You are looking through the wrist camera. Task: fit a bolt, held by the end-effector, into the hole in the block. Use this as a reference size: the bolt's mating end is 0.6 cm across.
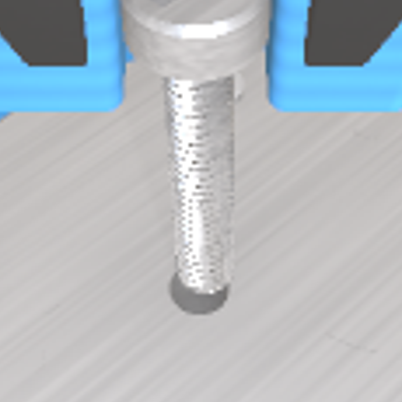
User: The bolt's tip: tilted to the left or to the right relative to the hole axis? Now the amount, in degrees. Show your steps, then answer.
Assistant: Tip at (205, 270)
30 mm back along its center line: (198, 75)
If it were straight, that would be at (222, 74)
The difference has a component of 24.0 px to the left
At about 12.24 px/mm, that's 24.0 / 12.24 = 2.0 mm
Its back end leans asin(2.0 / 30) = 4° that way, so its tip points to the right
=> right, 4 degrees
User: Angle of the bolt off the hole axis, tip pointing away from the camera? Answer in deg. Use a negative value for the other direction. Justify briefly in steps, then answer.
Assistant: If it were straight, the bolt would be seen about 32° from end-on
It's seen about 32° from end-on
Its back end leans 32 - 32 = 0°
=> 0
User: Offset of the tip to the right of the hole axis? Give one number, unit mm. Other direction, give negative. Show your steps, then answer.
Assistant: Tip at (205, 270), hole at (199, 288)
Gap along the axis ≈ 1.8 mm
Pushed straight in, it lands at (204, 279)
Its miss has a component of 4.8 px to the right
Scale that way ≈ 9.55 px/mm
Offset = 4.8 / 9.55 = 0.5 mm
=> 0.5
